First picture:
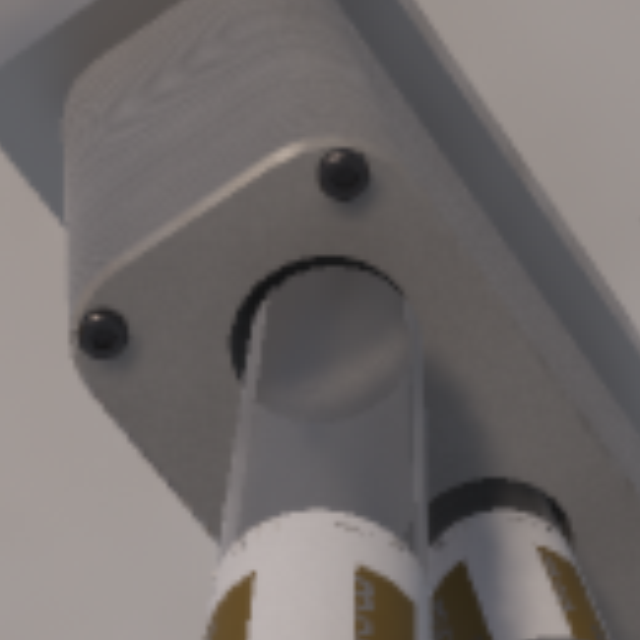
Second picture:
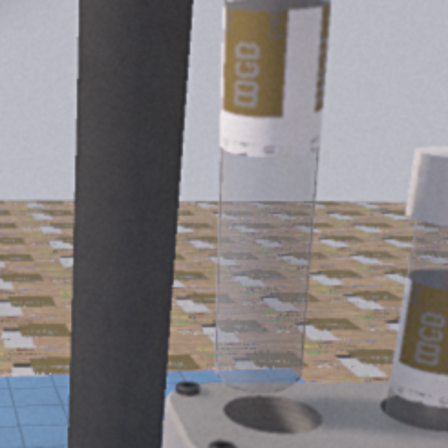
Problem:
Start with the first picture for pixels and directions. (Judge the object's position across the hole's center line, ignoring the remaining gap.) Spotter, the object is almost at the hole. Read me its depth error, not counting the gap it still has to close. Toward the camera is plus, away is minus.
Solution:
+3.7 mm
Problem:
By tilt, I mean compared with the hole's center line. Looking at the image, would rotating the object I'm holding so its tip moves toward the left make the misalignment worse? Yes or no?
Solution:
No
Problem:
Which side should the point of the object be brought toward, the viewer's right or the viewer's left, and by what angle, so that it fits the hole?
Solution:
The viewer's left, 9.0°
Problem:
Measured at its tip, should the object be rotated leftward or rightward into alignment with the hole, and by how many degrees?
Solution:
Leftward, 9.0°
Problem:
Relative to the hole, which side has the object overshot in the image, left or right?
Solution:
Right
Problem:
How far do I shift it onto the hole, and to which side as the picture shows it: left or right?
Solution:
1.3 mm to the left
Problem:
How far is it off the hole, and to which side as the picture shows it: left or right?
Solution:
1.3 mm to the right
